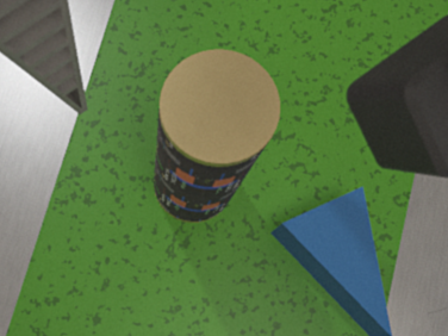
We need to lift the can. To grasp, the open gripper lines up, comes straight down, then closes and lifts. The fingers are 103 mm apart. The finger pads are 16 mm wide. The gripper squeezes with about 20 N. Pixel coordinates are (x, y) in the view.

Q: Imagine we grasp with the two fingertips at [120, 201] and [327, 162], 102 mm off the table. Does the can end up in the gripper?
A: No
